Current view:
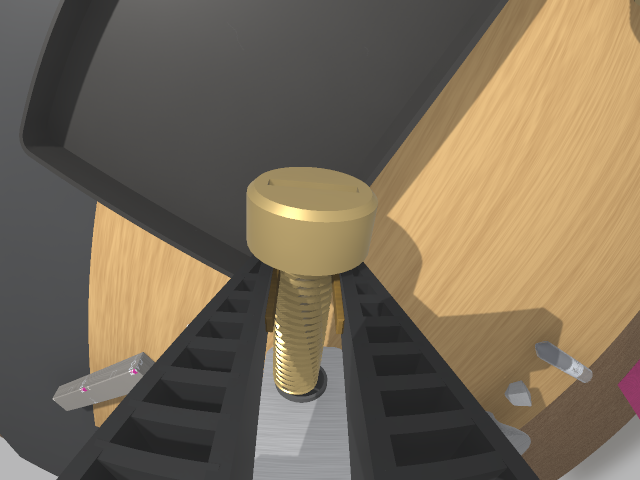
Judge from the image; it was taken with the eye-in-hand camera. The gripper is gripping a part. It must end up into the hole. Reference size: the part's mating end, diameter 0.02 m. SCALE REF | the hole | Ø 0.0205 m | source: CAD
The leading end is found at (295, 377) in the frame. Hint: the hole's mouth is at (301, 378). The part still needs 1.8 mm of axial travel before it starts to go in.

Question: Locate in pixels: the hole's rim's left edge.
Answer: (278, 377)

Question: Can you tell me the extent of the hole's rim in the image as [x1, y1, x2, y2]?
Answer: [278, 361, 324, 396]

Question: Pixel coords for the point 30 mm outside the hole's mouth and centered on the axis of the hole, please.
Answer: (302, 331)

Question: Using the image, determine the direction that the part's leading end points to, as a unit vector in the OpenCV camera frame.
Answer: [-0.10, 0.87, 0.48]

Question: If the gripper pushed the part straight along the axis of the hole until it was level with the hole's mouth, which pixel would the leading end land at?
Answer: (295, 380)

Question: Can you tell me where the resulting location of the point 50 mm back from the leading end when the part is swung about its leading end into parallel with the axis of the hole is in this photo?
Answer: (297, 287)

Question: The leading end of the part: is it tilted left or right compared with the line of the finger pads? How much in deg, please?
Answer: left, 3°

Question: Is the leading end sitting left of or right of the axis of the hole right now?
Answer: left

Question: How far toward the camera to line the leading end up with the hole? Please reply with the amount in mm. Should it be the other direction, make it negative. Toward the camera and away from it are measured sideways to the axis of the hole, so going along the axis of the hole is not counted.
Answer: -1

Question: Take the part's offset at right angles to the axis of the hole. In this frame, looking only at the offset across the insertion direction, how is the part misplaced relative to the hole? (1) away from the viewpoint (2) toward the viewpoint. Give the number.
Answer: 2

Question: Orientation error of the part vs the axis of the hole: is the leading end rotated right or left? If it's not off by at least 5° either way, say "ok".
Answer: ok

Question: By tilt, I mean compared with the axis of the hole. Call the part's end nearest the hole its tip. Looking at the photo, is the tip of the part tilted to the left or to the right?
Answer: To the left.

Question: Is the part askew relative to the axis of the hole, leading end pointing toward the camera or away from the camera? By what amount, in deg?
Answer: away, 1°
